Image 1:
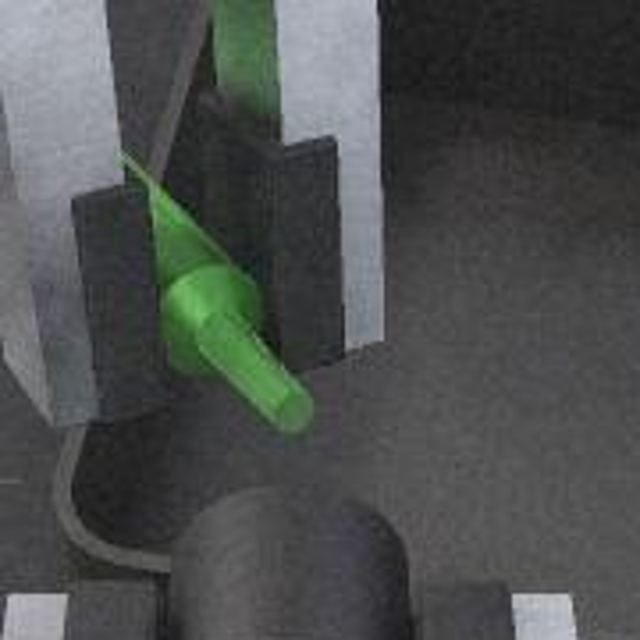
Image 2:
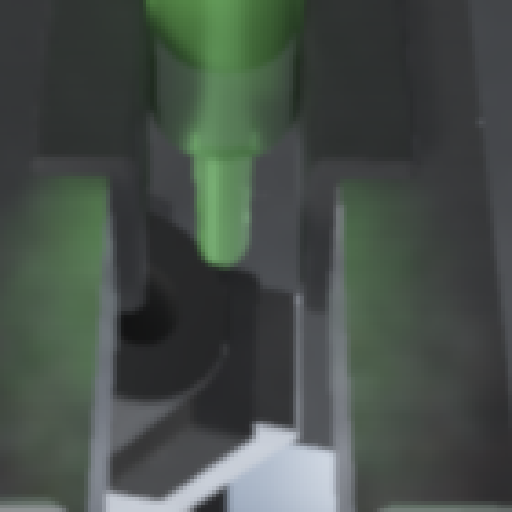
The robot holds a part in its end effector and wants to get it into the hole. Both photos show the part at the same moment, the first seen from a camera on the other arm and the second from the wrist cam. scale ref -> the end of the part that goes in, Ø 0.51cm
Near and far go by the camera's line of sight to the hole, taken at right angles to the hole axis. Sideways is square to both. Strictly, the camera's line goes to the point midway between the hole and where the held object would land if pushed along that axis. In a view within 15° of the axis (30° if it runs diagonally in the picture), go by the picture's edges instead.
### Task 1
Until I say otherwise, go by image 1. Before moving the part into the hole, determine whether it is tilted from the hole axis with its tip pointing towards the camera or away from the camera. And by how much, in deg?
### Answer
Towards, 11 deg
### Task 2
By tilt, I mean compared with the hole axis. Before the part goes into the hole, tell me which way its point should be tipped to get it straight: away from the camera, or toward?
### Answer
Away
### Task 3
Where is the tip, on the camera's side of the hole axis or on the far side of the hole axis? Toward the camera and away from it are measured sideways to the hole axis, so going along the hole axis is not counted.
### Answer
Camera's side
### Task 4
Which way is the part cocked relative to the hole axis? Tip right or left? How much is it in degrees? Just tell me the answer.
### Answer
Right, 25 deg
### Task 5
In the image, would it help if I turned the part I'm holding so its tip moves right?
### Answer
No
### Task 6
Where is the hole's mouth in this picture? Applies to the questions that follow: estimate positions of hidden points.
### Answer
x=289, y=568
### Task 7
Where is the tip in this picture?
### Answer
x=294, y=413
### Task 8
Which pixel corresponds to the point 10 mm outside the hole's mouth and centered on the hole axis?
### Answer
x=289, y=490
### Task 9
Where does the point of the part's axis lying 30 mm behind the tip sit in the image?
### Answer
x=174, y=284
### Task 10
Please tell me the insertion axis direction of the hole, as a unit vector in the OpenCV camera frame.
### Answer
[0.00, 0.75, -0.66]
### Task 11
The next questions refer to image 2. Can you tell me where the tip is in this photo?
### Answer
x=223, y=245
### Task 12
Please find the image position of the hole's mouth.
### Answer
x=138, y=302
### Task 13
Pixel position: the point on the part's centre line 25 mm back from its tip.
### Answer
x=224, y=66
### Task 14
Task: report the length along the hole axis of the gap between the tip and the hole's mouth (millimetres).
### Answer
19 mm
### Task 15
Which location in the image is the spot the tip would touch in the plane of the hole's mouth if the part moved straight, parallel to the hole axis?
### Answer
x=141, y=318
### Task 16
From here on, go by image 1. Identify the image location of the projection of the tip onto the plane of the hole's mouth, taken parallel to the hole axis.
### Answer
x=294, y=556
